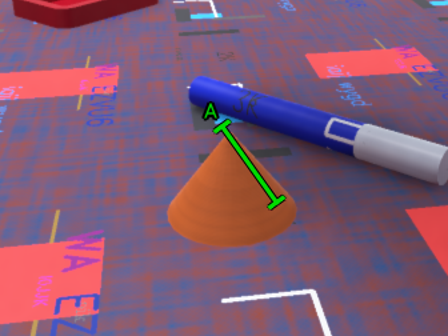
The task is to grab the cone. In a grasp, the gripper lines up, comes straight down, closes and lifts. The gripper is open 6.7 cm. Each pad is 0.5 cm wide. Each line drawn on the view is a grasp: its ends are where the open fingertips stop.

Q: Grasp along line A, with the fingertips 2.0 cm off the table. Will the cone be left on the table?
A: Yes.
